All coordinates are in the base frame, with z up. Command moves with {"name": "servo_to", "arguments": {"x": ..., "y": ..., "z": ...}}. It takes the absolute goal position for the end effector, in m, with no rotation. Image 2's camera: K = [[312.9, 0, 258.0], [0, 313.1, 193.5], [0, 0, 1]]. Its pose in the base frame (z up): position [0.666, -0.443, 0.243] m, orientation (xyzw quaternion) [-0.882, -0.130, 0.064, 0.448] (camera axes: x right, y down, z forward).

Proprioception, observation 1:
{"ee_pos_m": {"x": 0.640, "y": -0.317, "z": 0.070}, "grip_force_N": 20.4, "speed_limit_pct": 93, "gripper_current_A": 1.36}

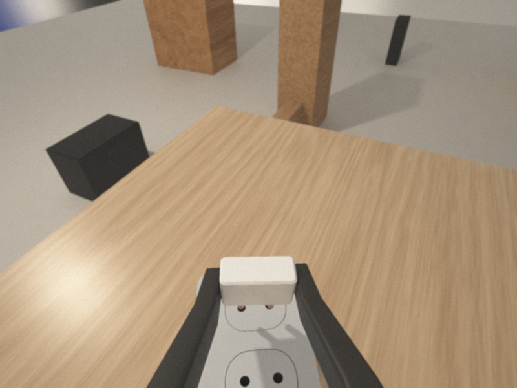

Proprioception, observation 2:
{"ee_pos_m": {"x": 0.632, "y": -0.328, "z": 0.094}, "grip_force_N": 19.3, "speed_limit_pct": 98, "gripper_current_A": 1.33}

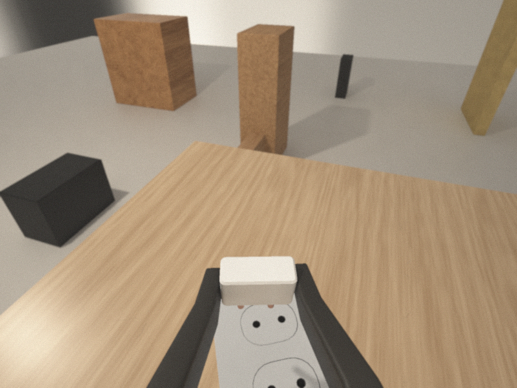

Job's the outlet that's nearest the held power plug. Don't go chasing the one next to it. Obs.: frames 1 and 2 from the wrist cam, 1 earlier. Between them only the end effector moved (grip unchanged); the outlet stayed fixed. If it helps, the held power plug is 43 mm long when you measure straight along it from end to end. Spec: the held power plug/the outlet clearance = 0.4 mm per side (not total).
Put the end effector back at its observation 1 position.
{"name": "servo_to", "arguments": {"x": 0.640, "y": -0.317, "z": 0.070}}

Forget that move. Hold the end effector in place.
{"name": "servo_to", "arguments": {"x": 0.632, "y": -0.328, "z": 0.094}}
